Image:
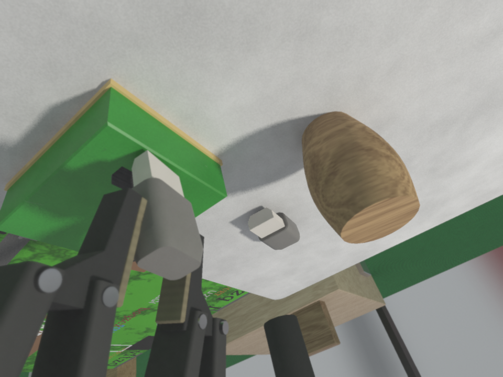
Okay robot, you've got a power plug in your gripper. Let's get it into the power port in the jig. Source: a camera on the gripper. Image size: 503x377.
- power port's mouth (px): [134, 184]
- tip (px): [153, 170]
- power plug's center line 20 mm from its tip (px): [160, 207]
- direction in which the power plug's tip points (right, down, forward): [-0.32, -0.70, 0.64]
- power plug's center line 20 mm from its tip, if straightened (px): [155, 210]
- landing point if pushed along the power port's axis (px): [153, 166]
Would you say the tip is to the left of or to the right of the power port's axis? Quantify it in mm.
8 mm right
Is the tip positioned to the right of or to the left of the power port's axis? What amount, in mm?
8 mm right
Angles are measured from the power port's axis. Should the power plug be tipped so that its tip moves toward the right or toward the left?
Its tip should move toward the right.
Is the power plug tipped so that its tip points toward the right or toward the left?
Its tip points toward the left.
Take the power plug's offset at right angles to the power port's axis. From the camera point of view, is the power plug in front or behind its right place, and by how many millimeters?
In front, 10 mm
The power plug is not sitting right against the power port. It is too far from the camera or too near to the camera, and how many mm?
Too near to the camera, by 10 mm.
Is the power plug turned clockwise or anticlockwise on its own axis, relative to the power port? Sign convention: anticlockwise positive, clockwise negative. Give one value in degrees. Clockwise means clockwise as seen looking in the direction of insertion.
-9.7
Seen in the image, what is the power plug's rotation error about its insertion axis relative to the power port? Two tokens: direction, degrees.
clockwise 9.7
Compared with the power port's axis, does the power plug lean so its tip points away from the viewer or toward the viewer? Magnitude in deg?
4.2° away
